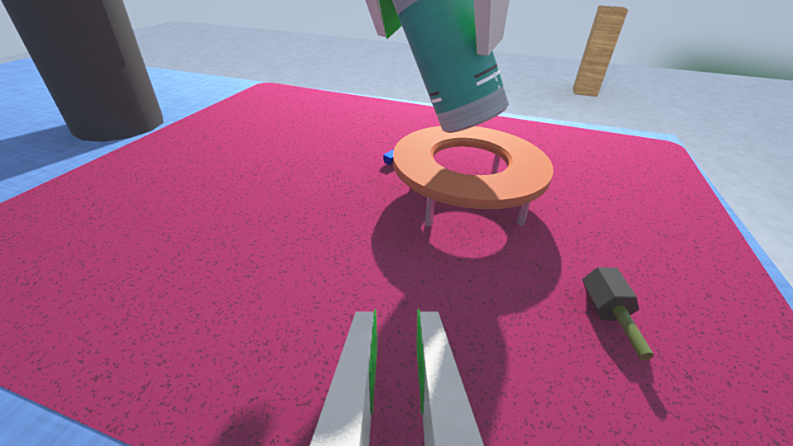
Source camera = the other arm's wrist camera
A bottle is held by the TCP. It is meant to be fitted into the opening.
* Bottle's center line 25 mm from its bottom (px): x=461, y=80
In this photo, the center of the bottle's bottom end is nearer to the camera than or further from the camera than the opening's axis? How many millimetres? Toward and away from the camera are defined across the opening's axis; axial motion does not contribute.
Nearer, 4.8 mm
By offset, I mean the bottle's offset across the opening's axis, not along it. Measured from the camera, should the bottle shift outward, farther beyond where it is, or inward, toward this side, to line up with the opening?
Outward
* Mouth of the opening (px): x=471, y=154
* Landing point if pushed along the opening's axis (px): x=469, y=157
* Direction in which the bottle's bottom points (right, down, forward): [0.40, 0.85, 0.33]
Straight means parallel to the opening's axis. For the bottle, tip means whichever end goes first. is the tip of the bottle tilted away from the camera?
no
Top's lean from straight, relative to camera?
10° away from the camera.
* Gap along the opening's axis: 26.4 mm
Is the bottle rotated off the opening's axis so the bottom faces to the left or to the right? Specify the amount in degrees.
Right, 28°
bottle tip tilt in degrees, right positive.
28
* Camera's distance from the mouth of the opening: 26.0 cm
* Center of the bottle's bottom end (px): x=475, y=119
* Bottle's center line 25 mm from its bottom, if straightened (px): x=482, y=78
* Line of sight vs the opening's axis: 64°
